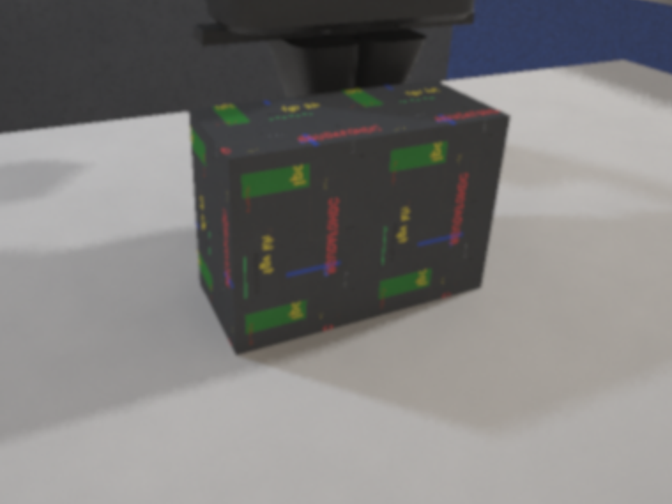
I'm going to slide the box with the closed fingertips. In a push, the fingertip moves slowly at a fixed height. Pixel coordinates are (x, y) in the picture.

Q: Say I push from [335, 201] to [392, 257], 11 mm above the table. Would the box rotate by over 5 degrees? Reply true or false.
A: true
